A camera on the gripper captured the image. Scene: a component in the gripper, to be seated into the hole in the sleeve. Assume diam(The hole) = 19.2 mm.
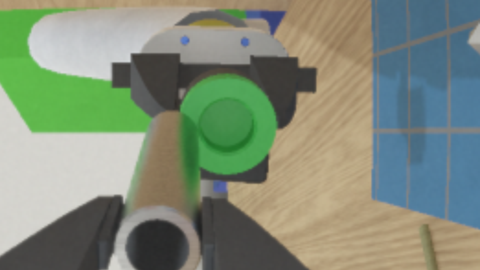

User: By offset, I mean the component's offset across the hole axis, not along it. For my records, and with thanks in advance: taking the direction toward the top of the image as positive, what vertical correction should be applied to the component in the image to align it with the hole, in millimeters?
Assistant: +3.7 mm
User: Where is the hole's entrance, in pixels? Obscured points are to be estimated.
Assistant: [227, 127]
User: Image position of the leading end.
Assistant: [172, 136]
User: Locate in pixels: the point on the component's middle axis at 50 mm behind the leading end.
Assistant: [166, 178]
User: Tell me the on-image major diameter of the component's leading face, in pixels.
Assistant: 53 px
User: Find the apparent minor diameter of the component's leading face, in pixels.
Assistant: 51 px
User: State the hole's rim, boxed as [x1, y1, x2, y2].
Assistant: [200, 100, 254, 153]
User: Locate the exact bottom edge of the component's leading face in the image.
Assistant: [171, 162]
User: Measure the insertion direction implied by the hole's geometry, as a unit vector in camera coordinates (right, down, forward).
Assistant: [0.06, -0.32, 0.94]
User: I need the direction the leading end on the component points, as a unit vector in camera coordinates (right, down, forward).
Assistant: [0.06, -0.32, 0.94]
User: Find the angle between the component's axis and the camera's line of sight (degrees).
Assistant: 14 degrees
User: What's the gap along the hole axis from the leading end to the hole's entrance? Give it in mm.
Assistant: Can't tell exactly from nearly end-on: probably 0 to 3 mm. A look from the side would settle it.
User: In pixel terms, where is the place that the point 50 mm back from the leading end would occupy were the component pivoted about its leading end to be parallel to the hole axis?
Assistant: [166, 178]
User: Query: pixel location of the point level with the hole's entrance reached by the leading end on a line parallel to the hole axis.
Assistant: [172, 136]
